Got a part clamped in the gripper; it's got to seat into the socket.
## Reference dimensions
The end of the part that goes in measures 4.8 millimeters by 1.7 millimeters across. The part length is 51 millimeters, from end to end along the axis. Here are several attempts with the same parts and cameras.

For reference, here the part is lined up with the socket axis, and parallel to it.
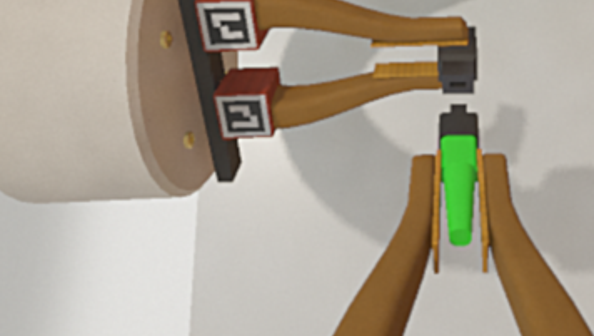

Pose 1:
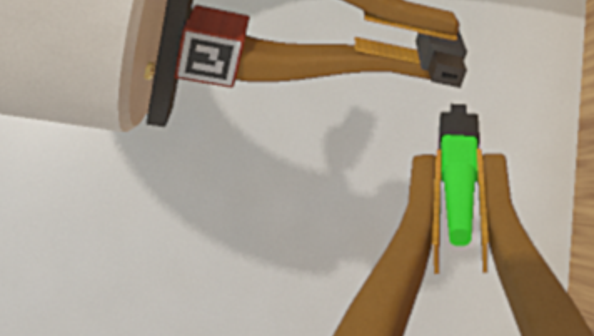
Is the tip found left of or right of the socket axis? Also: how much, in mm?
0.0 mm
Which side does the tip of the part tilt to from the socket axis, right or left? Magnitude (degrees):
8° right

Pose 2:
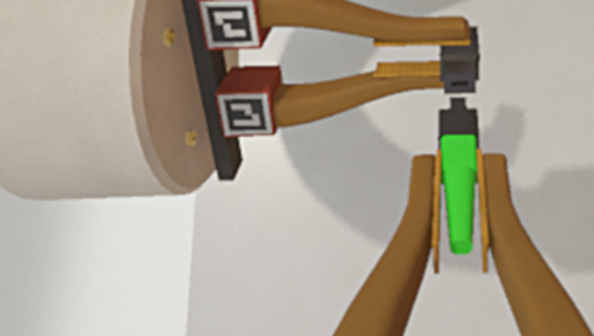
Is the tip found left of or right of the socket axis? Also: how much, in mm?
0.7 mm left
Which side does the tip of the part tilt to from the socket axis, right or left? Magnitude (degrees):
0°

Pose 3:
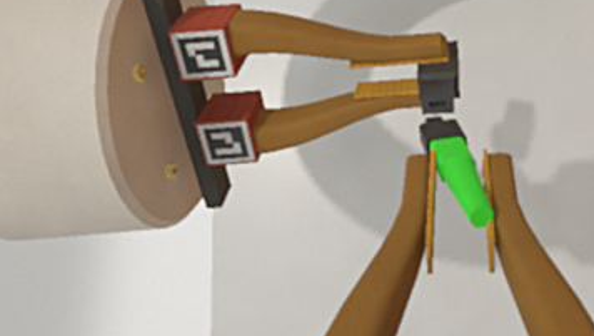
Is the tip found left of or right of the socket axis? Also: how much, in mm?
1.1 mm left
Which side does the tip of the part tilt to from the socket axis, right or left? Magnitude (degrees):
13° left

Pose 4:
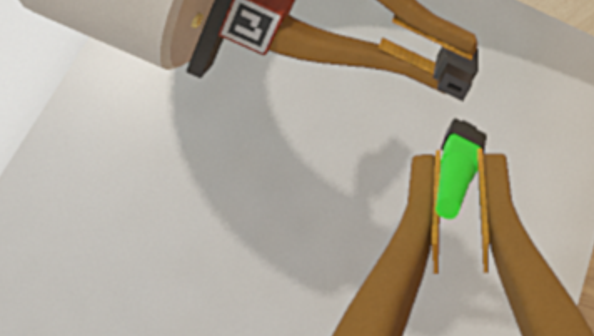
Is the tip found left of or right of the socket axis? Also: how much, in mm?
4.9 mm right
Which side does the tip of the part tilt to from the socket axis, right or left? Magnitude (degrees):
4° right

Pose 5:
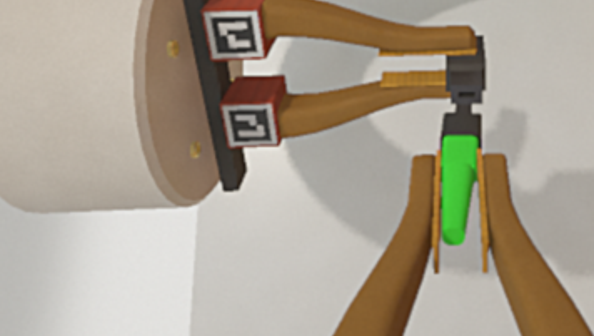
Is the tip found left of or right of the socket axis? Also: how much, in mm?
0.9 mm left
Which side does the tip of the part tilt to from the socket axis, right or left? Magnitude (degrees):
3° right
